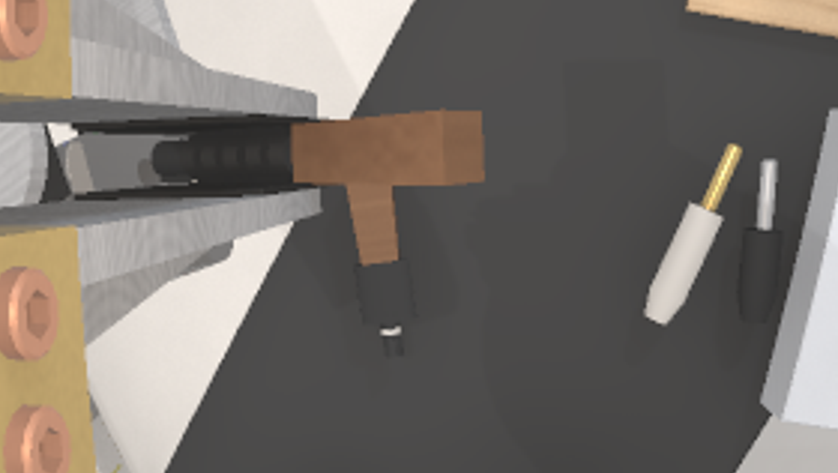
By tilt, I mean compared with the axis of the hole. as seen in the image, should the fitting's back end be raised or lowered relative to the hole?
it should be raised.
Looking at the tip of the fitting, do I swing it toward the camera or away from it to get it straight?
Toward
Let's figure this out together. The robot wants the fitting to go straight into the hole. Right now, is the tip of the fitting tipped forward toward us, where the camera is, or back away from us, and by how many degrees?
Back away from us, 10 degrees.
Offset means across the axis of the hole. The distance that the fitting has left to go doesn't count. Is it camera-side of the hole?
Yes.
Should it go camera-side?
No.
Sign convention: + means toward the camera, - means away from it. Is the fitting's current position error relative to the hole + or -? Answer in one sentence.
The error is +.
